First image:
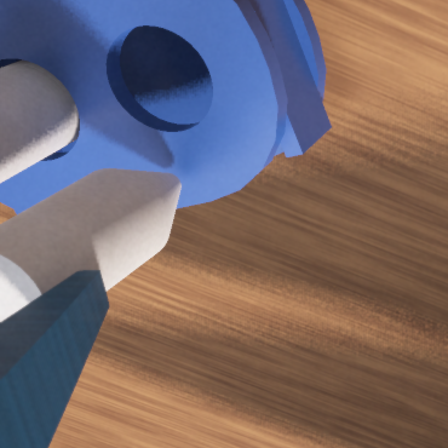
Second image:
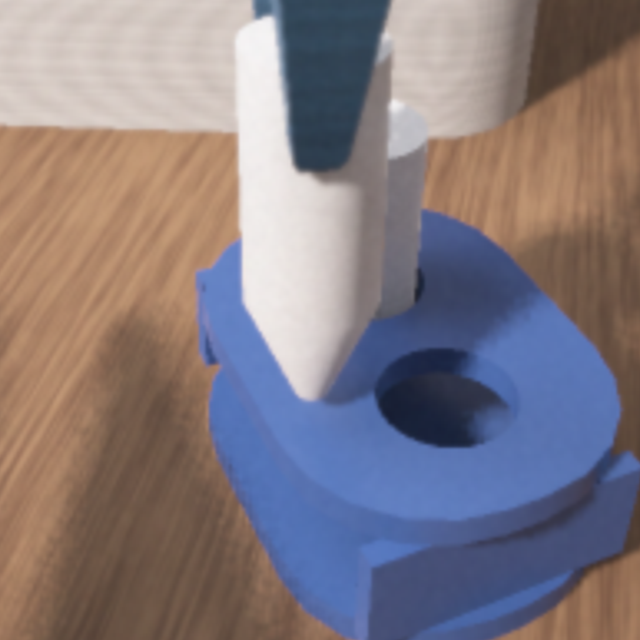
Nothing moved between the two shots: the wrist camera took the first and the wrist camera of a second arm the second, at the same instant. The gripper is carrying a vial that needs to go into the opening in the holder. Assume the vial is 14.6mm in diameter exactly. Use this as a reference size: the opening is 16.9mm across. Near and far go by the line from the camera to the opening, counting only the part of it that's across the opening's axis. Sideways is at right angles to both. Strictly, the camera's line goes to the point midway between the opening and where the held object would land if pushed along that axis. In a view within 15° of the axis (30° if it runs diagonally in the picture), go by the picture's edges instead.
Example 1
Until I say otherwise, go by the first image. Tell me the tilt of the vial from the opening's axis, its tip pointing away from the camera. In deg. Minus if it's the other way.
-3
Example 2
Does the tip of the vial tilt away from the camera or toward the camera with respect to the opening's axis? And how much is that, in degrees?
3° toward
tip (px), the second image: (312,389)
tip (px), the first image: (170,183)
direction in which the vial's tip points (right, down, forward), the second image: [-0.06, 0.84, 0.54]
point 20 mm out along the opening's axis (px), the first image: (90,118)
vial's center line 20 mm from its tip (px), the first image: (96,232)
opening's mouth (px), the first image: (159,80)
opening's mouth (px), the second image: (447,395)
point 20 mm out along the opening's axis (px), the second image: (462,258)
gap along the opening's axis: 3.4 mm
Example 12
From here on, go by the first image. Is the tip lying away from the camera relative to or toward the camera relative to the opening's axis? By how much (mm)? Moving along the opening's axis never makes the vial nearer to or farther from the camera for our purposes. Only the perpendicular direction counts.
8.3 mm away
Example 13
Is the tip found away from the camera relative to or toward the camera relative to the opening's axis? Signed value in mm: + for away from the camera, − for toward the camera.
8.3
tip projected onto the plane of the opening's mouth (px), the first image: (180,176)
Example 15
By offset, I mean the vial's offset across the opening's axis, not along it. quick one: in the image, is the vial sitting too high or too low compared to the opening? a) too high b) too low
b
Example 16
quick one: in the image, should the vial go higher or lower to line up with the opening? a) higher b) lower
a
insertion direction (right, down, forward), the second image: [-0.07, 0.80, 0.59]
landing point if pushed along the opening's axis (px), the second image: (311,411)
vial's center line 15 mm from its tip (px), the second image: (312,278)
